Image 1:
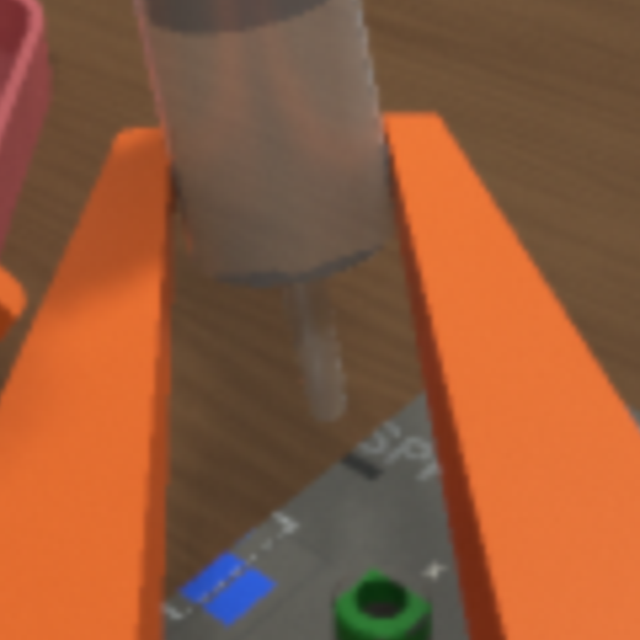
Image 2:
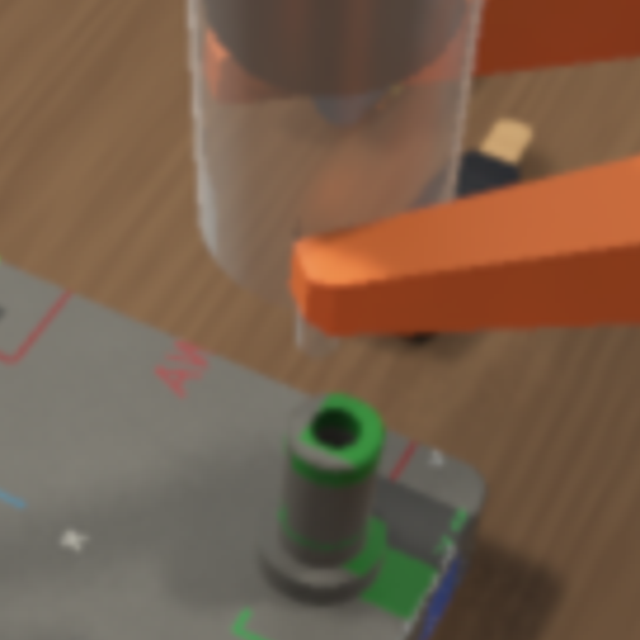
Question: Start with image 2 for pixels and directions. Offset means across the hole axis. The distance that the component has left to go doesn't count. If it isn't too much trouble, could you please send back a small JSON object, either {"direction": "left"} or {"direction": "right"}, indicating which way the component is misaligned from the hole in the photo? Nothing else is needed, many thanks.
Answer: {"direction": "left"}

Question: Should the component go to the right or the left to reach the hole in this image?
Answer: The right

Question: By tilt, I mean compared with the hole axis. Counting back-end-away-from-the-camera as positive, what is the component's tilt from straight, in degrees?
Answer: -9 degrees

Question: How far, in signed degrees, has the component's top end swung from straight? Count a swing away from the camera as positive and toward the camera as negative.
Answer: -9°

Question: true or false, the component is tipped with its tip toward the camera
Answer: false

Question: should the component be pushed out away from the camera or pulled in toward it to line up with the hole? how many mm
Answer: pushed out away from the camera, 6 mm

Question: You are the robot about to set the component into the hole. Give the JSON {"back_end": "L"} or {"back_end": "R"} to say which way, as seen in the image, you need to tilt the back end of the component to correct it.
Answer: {"back_end": "R"}

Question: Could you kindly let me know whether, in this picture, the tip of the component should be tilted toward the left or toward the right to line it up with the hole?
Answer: The tip should be tilted toward the left.
